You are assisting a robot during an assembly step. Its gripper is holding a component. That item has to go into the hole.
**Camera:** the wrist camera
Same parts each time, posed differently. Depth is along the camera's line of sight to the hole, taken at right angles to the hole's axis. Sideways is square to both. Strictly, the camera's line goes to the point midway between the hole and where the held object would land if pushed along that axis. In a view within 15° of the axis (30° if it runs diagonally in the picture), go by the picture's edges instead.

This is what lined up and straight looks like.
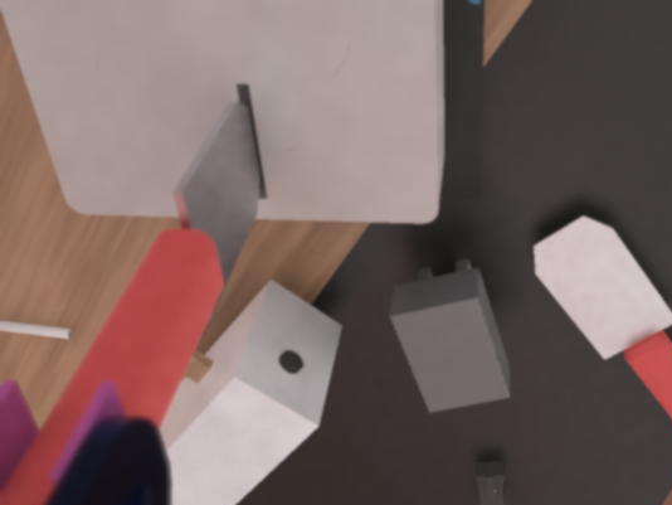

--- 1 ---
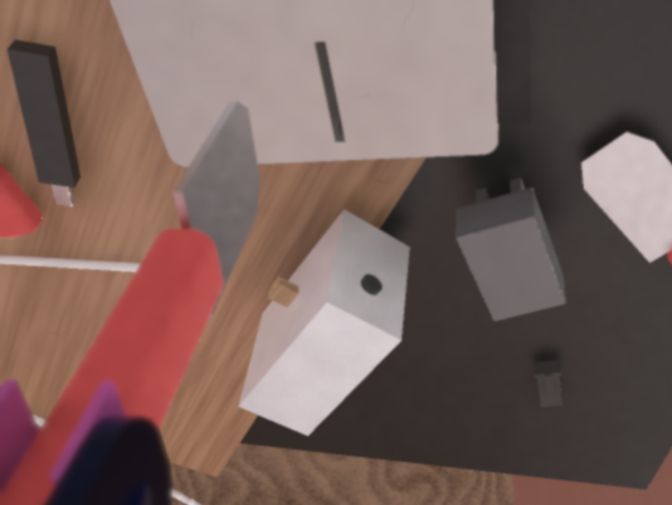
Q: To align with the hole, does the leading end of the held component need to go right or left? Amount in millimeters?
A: 13.9 mm right

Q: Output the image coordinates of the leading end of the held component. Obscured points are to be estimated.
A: [252, 144]

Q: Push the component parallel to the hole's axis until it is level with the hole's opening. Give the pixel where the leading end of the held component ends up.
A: [273, 81]

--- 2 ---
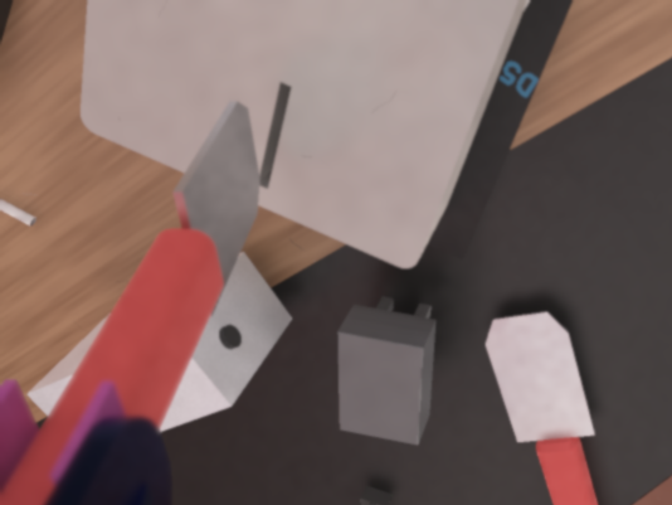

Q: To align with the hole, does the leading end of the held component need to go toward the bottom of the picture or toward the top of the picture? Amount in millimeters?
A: 2.0 mm down

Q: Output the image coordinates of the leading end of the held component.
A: [252, 144]

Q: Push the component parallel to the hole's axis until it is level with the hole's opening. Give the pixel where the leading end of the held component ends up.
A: [267, 130]
